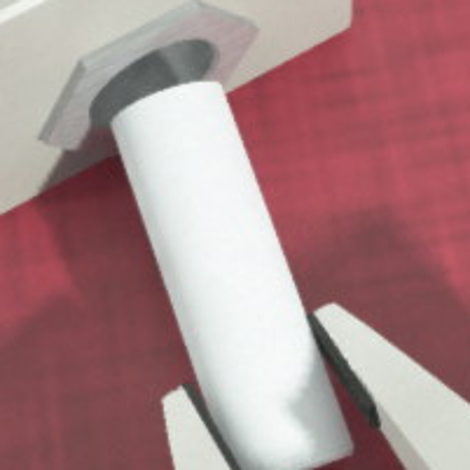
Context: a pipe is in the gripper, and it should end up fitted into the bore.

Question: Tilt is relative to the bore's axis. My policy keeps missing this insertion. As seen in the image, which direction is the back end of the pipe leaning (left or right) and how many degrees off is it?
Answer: Left, 11 degrees
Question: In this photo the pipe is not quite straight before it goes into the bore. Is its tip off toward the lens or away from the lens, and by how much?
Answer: Toward the lens, 8°
